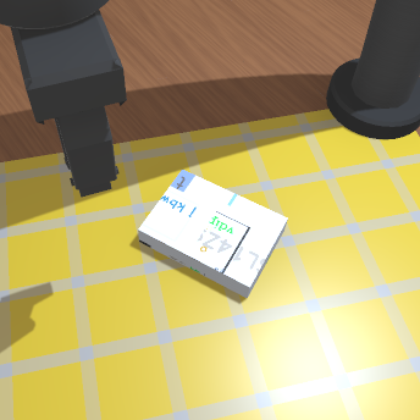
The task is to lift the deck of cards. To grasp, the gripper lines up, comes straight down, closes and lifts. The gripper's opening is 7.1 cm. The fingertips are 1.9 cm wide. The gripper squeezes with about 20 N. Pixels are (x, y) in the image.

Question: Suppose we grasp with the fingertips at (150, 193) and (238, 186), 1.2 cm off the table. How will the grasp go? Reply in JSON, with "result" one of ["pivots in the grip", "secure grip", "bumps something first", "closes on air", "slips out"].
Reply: {"result": "slips out"}
